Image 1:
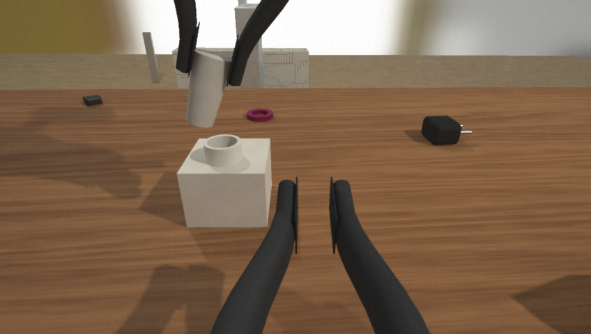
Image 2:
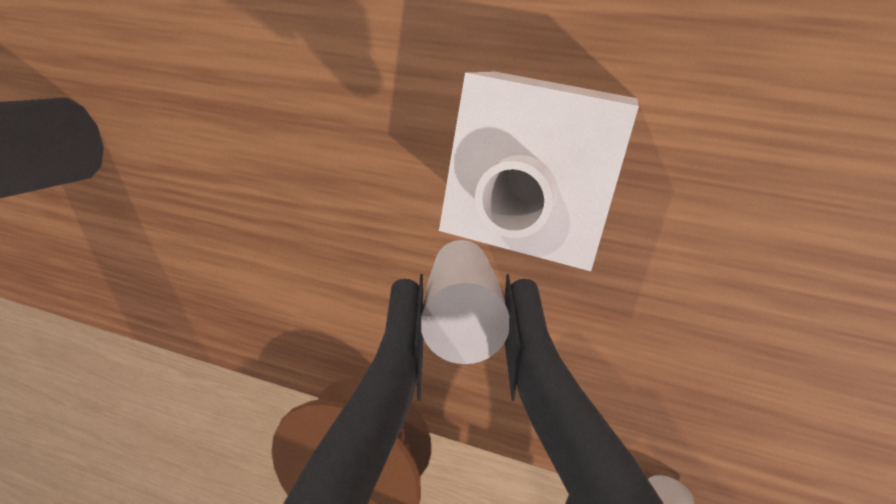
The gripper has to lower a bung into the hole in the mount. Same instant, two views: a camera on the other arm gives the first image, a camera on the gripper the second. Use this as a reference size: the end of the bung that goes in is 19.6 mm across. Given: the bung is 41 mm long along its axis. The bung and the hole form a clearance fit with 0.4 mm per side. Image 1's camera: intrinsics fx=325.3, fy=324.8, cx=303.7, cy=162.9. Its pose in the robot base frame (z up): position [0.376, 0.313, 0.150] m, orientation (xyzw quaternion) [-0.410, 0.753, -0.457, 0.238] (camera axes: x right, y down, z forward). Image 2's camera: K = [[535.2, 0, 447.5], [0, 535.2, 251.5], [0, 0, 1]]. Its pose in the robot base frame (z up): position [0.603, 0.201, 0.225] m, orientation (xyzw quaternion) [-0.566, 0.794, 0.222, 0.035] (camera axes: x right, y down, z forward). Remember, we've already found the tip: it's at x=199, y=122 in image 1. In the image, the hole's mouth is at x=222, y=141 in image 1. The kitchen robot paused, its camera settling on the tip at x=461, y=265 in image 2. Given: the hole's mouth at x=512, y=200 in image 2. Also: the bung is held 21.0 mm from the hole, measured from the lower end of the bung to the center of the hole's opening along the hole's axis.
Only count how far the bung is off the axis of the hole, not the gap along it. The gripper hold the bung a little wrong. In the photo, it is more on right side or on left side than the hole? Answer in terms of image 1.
Left side

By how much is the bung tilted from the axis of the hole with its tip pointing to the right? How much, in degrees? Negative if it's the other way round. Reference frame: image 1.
-18

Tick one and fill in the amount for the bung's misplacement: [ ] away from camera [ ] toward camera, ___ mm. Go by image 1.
Toward camera, 15.1 mm
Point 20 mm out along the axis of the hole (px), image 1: x=219, y=113
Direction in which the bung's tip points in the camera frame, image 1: [-0.31, 0.87, 0.38]
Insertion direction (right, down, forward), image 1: [-0.02, 0.88, 0.47]
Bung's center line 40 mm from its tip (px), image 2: x=465, y=322
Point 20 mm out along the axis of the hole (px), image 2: x=499, y=216
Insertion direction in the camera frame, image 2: [0.31, -0.31, 0.90]
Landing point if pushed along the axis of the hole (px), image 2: x=478, y=244
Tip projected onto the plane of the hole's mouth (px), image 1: x=204, y=153

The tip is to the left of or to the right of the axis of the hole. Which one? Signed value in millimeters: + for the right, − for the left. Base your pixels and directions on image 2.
-11.1
